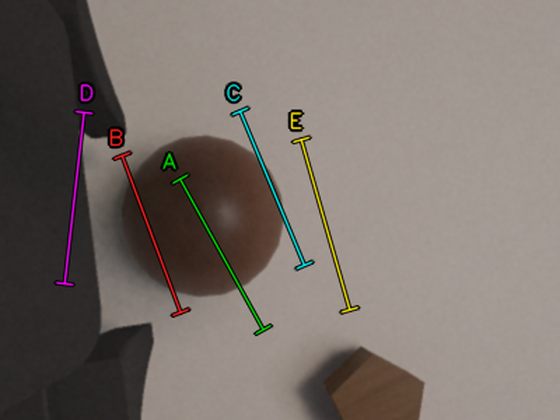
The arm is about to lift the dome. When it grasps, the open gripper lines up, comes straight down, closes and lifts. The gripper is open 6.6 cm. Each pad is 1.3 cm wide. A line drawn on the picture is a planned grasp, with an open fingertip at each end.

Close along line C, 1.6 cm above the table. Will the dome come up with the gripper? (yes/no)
no
